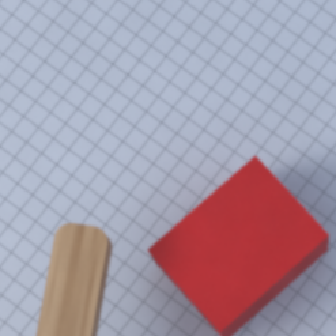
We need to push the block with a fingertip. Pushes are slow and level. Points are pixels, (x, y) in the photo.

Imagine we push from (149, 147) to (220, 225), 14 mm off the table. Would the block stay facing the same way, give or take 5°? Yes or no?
Yes
